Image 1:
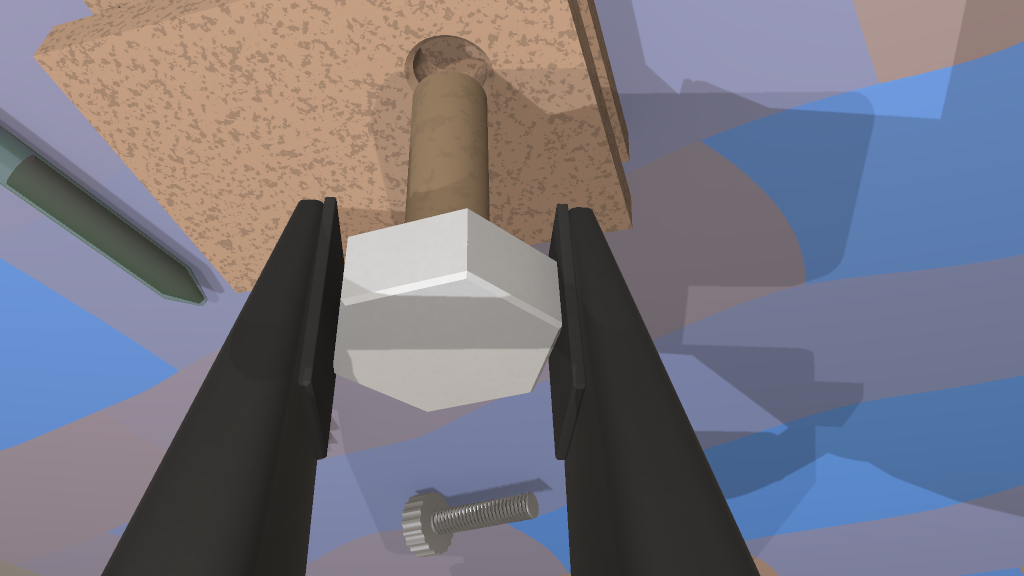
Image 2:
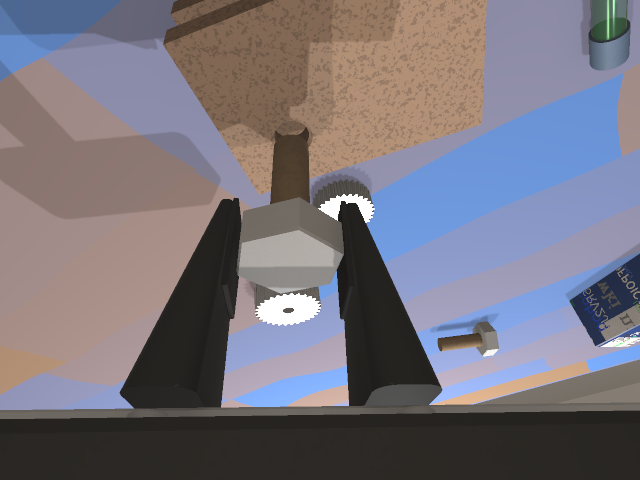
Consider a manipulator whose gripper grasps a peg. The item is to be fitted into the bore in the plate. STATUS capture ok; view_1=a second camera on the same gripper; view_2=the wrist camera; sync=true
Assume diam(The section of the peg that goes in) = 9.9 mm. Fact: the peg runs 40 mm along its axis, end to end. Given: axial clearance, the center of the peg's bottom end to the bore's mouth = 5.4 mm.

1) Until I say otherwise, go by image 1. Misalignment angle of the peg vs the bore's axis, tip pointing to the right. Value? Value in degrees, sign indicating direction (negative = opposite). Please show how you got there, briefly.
Tip at (449, 101)
30 mm back along its center line: (446, 275)
If it were straight, that would be at (421, 272)
The difference has a component of 25.2 px to the right
At about 9.04 px/mm, that's 25.2 / 9.04 = 2.8 mm
Its rear end leans asin(2.8 / 30) = 5° that way, so its tip points to the left
So: -5
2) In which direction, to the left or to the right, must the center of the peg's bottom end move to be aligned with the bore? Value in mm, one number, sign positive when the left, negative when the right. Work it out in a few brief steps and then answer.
Tip at (449, 101), bore at (449, 74)
Gap along the axis ≈ 5.4 mm
Pushed straight in, it lands at (454, 76)
Its miss has a component of 5.1 px to the right
Scale that way ≈ 7.33 px/mm
Offset = 5.1 / 7.33 = 0.7 mm
So: 0.7
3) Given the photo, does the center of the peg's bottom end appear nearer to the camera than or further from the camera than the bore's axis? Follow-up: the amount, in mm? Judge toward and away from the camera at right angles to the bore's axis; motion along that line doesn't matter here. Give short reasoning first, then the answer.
Image 1: tip at (449, 101), bore at (449, 74)
Image 2: tip at (291, 148), bore at (292, 137)
Let g be the gap along the axis, d the offset away from image 1's camera, and s the offset to the right in image 1
s ≈ 0.7 mm
In image 1 it looks 3.5 mm out along the axis: 0.6 g + 0.8 d = 3.5
In image 2 it looks 2.9 mm out along the axis: 0.61 g - 0.77 d - 0.19 s = 2.9
Solving: g = 5.4 mm, d = 0.3 mm
So: Further, 0.3 mm
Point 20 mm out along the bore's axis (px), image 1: (432, 174)
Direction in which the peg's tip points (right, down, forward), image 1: [-0.03, -0.78, 0.62]
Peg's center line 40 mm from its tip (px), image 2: (288, 263)
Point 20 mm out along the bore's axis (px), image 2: (298, 185)
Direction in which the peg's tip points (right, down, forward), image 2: [-0.03, -0.78, 0.62]
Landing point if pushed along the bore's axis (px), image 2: (289, 136)
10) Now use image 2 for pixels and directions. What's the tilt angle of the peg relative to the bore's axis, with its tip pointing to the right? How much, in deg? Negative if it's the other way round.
5
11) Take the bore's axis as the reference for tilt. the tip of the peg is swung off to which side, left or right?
right
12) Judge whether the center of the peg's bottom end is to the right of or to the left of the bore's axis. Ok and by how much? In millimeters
Left, 0.6 mm
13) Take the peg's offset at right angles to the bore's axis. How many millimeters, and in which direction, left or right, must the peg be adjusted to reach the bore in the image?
0.6 mm, right
